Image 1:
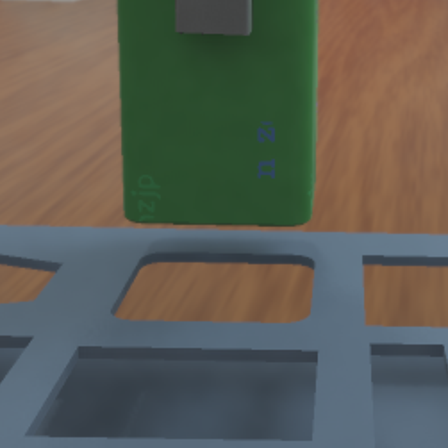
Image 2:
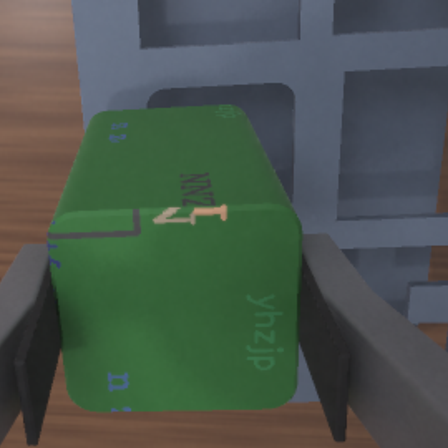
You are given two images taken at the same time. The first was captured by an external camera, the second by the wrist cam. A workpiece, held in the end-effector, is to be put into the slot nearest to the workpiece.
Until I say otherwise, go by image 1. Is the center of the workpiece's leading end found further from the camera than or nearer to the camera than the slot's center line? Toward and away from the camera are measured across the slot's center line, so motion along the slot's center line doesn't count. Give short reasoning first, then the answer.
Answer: Image 1: leading end at (226, 199), slot at (219, 284)
Image 2: leading end at (170, 180), slot at (221, 155)
Let g be the gap along the axis, d the offset away from image 1's camera, and s the offset to the right in image 1
s ≈ 1.9 mm
In image 1 it looks 25.6 mm out along the axis: 0.93 g + 0.36 d = 25.6
In image 2 it looks -19.1 mm across the axis (right is positive): -0.99 d + 0.13 s = -19.1
Solving: g = 20.0 mm, d = 19.5 mm
Final answer: Further
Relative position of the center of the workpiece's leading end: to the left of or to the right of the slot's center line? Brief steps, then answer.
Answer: Leading end at (226, 199), slot at (219, 284)
Gap along the axis ≈ 19.9 mm
Pushed straight in, it lands at (226, 261)
Its miss has a component of 6.6 px to the right
Scale that way ≈ 3.39 px/mm
Offset = 6.6 / 3.39 = 1.9 mm
Final answer: Right
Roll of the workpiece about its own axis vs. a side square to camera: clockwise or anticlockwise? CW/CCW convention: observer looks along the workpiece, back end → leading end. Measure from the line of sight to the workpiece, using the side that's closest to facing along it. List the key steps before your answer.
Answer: Across its leading end, its midline runs from (141, 197) to (310, 201)
Square to the camera, that would run from (139, 200) to (310, 198)
So it's rolled about 7° clockwise
Final answer: Clockwise
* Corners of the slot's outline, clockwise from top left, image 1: (144, 251), (315, 255), (309, 323), (105, 319)
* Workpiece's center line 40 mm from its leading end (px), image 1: (225, 68)
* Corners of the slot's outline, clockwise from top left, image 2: (145, 89), (296, 81), (292, 216), (153, 221)
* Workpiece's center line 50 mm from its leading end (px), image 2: (174, 264)
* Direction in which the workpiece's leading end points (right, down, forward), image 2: [0.04, -0.31, 0.95]
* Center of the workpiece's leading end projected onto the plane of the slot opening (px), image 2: (168, 158)
